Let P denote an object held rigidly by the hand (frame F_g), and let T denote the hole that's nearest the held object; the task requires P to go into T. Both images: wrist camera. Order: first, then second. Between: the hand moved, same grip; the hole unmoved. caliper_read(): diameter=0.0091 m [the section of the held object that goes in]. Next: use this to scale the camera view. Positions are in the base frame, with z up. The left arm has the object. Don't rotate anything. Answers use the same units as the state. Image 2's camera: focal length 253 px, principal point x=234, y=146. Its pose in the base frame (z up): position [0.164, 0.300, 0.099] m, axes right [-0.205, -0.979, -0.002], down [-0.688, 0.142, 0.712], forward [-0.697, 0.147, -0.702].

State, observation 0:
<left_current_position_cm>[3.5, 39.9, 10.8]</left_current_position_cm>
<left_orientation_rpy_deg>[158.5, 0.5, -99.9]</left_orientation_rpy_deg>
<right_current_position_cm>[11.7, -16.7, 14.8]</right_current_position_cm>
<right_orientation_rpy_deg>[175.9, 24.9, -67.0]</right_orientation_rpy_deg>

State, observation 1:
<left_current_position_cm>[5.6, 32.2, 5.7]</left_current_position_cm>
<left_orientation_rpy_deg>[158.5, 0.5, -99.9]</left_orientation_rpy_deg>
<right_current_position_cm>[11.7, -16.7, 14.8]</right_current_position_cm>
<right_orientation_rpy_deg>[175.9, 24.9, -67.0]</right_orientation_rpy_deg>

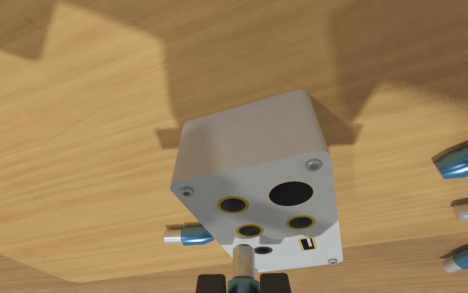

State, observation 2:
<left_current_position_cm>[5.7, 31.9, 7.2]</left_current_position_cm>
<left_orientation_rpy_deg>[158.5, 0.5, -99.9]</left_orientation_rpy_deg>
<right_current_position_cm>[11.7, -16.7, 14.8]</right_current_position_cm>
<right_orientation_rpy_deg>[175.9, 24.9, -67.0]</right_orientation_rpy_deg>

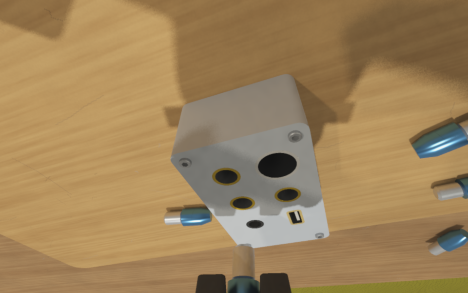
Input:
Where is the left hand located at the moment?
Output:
[5.7, 31.9, 7.2]
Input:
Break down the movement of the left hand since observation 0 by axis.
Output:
[2.2, -8.0, -3.6]
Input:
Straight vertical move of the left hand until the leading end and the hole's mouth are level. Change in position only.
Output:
[0.0, 0.0, -2.1]
